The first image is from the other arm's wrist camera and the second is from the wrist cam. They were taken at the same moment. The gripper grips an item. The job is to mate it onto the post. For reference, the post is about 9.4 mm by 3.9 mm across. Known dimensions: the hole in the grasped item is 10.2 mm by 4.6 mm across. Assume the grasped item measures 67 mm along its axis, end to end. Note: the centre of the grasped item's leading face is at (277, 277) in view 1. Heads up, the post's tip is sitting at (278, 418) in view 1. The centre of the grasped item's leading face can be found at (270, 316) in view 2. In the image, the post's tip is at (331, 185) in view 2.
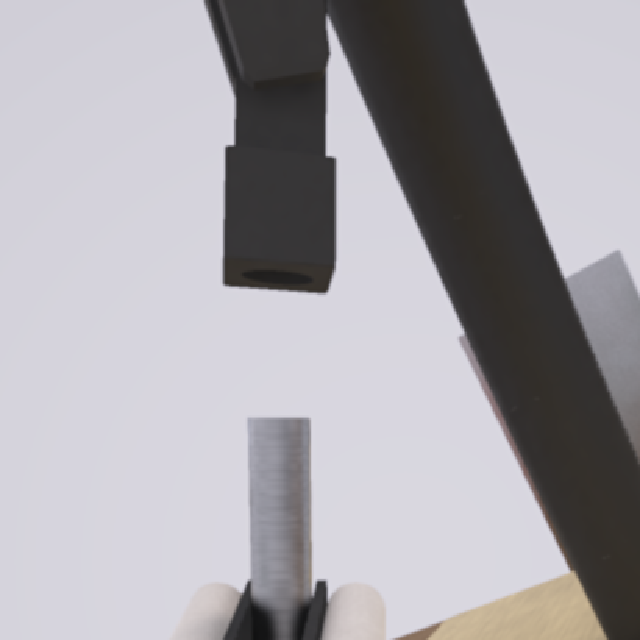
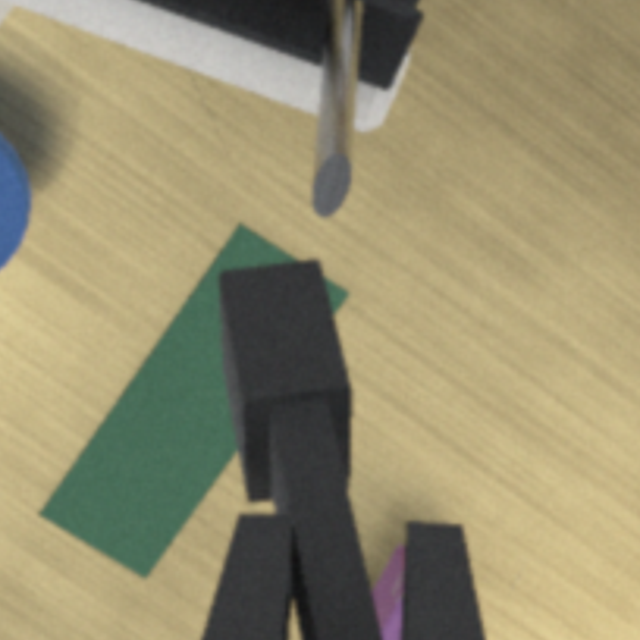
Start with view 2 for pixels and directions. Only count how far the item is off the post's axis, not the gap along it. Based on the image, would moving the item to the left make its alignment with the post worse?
Yes
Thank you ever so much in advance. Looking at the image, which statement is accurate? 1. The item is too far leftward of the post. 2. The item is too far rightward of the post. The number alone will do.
1
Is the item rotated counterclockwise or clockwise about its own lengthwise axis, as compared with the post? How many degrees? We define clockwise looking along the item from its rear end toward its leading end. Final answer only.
counterclockwise, 12°
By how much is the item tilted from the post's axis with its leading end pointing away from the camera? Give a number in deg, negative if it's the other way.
-2
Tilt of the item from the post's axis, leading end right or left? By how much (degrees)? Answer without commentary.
left, 13°
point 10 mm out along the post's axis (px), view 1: (277, 349)
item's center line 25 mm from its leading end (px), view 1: (280, 112)
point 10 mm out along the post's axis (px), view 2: (326, 251)
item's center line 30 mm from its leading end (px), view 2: (325, 573)
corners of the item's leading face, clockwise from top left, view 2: (217, 268), (320, 255), (320, 360), (222, 373)
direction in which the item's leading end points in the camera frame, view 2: [-0.16, -0.69, 0.71]
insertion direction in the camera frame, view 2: [0.07, -0.67, 0.74]
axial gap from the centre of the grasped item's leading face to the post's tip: 1.96 cm
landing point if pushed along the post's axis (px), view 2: (283, 183)
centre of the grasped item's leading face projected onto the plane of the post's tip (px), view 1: (280, 416)
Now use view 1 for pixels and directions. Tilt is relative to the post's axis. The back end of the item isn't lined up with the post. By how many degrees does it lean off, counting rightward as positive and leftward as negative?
+2°
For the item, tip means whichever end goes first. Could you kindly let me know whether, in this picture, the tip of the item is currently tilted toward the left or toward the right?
The tip is tilted toward the left.
